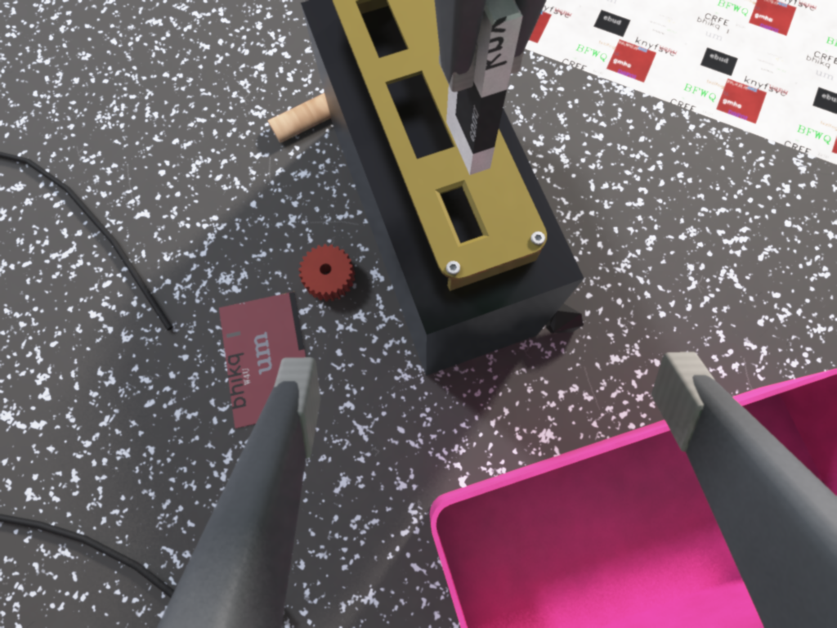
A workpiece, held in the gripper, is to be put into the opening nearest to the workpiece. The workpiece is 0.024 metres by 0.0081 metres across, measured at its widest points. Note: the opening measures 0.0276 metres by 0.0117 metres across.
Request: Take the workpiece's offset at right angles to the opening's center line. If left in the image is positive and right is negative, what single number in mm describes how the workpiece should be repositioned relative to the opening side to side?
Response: -1.2 mm
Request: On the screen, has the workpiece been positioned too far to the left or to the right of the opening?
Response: It has been positioned too far to the left.
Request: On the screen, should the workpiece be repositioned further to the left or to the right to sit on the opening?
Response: It should be repositioned further to the right.
